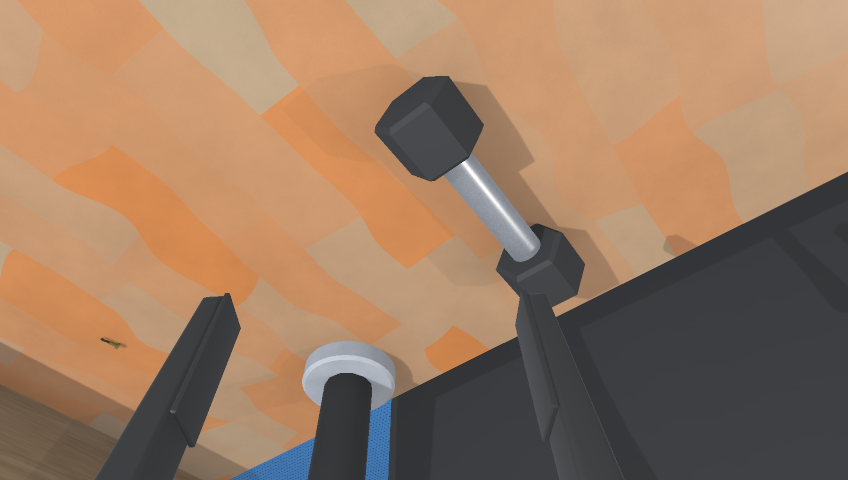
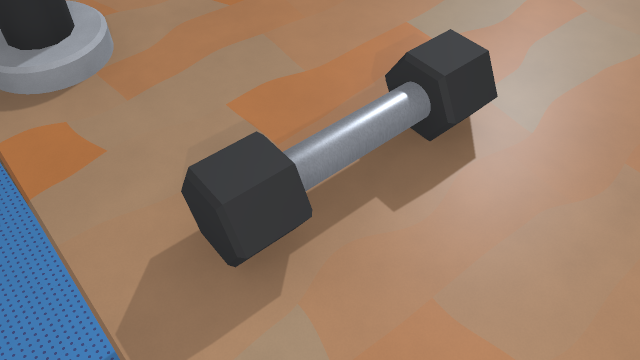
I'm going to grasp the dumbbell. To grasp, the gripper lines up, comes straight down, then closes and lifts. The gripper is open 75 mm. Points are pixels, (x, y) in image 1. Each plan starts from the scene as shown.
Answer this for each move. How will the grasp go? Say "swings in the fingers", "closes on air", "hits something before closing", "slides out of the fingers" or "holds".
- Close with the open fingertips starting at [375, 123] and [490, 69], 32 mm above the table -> hits something before closing
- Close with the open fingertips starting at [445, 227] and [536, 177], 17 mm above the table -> holds
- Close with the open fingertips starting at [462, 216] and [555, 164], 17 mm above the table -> holds
